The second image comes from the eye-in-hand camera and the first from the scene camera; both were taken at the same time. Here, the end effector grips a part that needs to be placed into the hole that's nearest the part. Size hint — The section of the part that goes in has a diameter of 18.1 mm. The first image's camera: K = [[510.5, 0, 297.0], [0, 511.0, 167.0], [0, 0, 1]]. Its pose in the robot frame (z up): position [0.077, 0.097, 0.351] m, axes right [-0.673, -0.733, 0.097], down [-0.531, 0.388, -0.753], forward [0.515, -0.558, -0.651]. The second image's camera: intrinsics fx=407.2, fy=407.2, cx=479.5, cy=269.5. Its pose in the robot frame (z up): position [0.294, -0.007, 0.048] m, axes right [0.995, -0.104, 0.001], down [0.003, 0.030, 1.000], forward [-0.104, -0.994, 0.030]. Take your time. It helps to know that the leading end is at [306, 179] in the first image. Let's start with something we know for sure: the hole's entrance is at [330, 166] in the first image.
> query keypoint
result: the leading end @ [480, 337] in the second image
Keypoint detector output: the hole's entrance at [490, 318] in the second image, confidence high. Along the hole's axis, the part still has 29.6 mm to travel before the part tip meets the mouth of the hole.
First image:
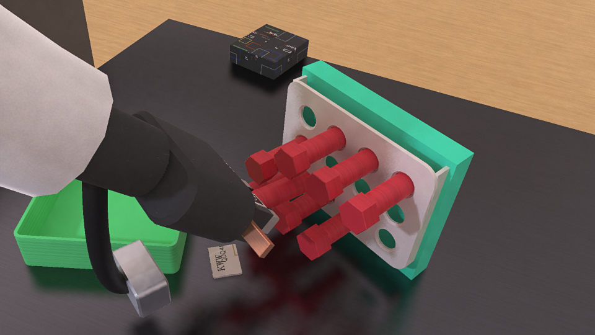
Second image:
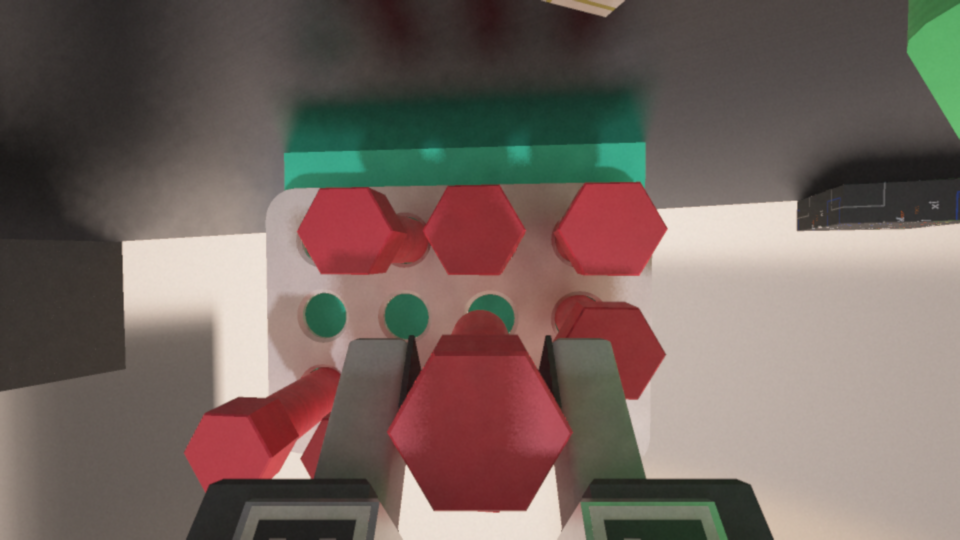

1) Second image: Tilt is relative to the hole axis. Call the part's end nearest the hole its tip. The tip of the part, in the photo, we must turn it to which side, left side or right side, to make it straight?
right
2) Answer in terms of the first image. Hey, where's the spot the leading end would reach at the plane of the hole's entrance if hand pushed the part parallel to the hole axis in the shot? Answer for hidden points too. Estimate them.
[332, 165]
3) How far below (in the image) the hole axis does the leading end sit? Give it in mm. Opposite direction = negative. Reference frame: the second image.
1.9
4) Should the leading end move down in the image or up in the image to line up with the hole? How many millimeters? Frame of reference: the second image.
1.9 mm up
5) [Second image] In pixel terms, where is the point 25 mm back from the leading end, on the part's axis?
[480, 355]
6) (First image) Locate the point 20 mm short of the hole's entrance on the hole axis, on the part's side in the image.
[314, 176]
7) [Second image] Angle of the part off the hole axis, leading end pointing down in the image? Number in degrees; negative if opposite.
1
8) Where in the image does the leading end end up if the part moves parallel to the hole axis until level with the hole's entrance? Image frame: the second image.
[487, 323]
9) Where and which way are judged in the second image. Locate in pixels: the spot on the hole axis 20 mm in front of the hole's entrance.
[485, 327]
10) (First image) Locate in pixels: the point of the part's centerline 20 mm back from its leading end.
[286, 188]
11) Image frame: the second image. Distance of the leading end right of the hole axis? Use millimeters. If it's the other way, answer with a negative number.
-1.0
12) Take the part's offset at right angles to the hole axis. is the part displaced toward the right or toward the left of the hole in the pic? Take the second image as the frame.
toward the left
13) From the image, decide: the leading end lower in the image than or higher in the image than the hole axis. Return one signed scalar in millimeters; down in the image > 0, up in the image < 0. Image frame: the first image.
-0.3
